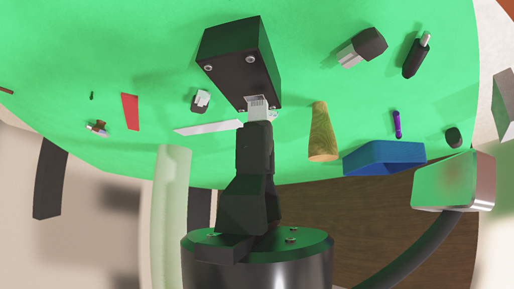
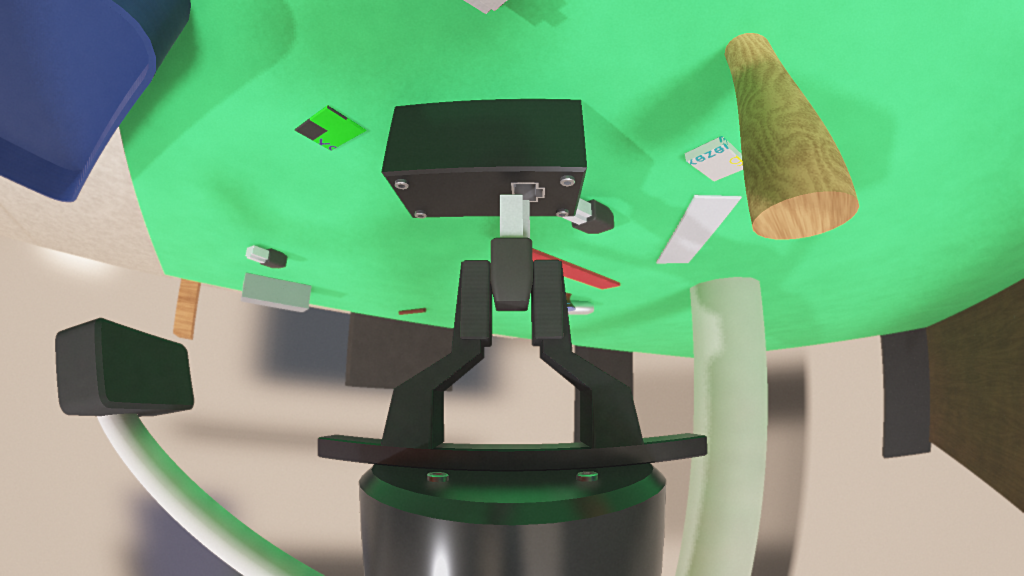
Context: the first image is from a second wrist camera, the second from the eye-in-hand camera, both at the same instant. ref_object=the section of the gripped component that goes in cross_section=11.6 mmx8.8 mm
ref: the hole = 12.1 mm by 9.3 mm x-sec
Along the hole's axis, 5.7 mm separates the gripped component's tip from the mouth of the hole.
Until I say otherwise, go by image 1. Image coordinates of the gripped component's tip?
[258, 102]
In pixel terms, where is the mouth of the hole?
[254, 98]
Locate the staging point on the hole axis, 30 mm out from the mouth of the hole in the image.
[252, 141]
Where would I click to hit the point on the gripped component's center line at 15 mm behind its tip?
[258, 124]
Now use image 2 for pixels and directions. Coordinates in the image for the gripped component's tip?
[511, 203]
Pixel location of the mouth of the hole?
[525, 192]
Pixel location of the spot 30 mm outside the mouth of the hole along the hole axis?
[524, 281]
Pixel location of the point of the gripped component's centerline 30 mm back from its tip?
[511, 296]
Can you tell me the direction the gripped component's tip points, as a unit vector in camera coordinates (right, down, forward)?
[0.00, -0.96, 0.28]
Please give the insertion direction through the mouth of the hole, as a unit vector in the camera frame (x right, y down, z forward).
[0.02, -0.97, 0.24]
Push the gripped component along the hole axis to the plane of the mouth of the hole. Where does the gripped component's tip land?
[511, 187]
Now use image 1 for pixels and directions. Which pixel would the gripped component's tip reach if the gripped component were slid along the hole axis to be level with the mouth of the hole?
[258, 94]
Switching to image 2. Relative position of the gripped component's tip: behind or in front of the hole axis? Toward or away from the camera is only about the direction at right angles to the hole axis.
In front
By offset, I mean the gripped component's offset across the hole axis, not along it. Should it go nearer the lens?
No
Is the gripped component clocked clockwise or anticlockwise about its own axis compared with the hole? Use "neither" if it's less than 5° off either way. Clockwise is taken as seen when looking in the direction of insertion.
neither
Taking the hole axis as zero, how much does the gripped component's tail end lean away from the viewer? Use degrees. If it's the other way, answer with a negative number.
-2
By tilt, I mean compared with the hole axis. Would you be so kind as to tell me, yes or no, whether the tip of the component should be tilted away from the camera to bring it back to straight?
No
